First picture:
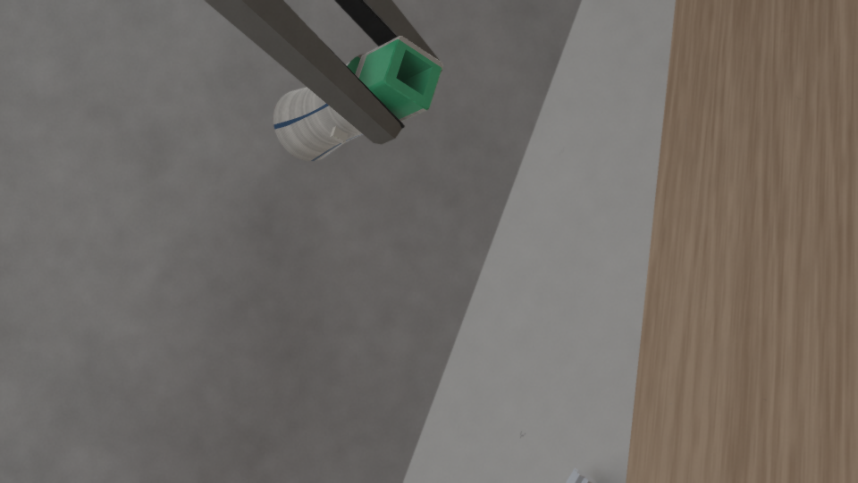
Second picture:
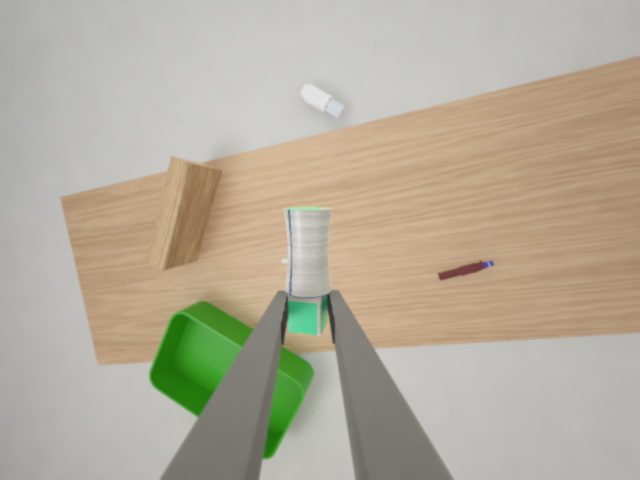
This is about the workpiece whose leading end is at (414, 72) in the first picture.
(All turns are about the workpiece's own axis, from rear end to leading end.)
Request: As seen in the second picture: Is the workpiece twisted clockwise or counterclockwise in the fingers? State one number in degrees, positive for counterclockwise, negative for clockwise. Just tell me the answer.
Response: -15
